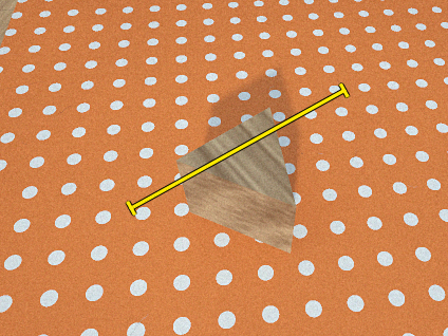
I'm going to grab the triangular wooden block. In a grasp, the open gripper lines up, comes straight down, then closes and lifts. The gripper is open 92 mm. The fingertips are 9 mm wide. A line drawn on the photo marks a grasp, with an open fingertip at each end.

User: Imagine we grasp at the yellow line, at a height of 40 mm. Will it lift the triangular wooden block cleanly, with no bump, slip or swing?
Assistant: No.
